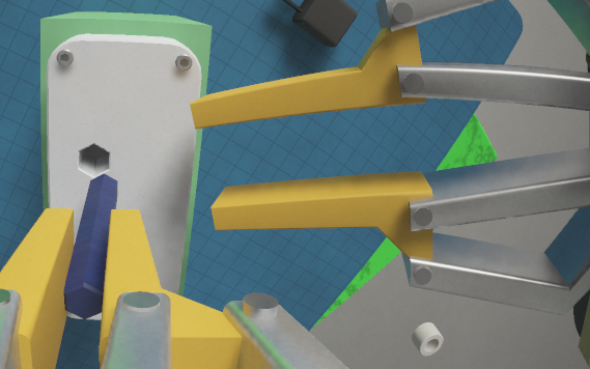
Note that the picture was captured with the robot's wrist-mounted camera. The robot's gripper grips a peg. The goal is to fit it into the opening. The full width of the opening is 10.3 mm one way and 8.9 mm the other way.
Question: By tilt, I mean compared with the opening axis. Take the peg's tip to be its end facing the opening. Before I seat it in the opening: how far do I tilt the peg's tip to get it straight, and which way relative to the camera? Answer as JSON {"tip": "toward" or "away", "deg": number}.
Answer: {"tip": "away", "deg": 1.8}
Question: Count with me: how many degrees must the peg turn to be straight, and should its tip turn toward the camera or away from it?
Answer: 1.8 degrees, away from the camera.
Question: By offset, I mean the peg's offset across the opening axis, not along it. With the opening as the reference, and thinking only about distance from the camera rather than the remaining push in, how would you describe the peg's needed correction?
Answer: Closer to the camera
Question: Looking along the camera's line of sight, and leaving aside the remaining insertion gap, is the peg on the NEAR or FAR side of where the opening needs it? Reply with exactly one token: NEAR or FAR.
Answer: FAR
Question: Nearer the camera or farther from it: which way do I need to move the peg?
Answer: Nearer the camera.
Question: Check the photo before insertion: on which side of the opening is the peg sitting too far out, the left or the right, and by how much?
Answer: The right, 4 mm
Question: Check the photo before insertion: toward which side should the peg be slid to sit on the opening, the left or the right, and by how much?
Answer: The left, 4 mm
